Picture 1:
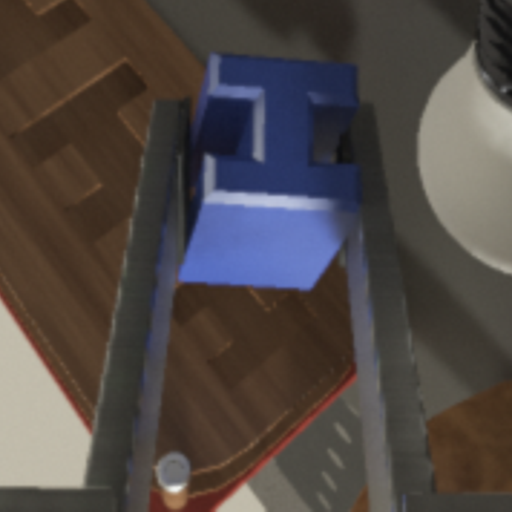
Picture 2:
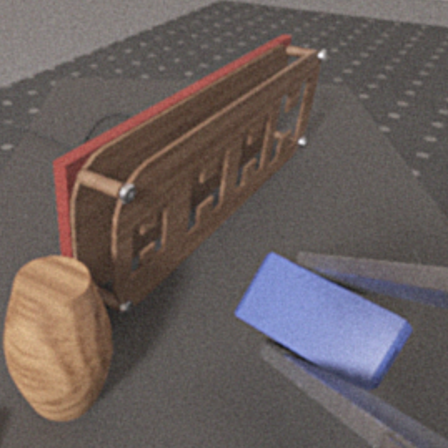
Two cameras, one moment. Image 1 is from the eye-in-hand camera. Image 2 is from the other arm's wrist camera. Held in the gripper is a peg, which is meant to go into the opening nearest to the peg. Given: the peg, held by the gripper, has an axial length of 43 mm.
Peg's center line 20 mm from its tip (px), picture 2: (317, 318)
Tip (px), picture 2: (260, 286)
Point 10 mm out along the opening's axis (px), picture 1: (239, 289)
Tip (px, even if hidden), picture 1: (245, 219)
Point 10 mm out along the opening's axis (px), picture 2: (172, 249)
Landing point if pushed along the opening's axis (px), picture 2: (149, 239)
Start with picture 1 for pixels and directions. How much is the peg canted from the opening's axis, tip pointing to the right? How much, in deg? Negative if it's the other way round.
-6.2
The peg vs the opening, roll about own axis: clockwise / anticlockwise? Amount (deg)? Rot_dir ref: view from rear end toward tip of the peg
40.9 degrees clockwise
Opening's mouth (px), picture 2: (149, 239)
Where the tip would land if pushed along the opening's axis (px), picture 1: (238, 307)
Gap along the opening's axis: 44 mm
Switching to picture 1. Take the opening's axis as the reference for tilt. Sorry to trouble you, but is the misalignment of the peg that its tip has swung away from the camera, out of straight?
Yes
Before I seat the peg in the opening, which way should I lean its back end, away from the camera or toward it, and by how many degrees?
Away from the camera, by 4.6 degrees.
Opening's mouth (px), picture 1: (237, 307)
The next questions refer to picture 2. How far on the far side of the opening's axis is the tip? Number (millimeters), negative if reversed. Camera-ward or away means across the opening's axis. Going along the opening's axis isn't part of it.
0
